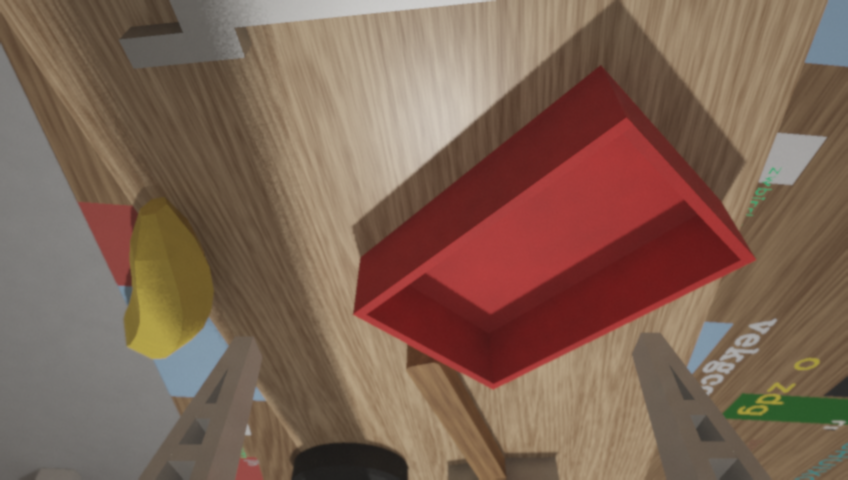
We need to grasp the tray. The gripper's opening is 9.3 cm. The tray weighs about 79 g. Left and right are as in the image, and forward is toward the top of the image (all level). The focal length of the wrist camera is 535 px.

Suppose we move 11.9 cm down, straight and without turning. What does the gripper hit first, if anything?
The tray
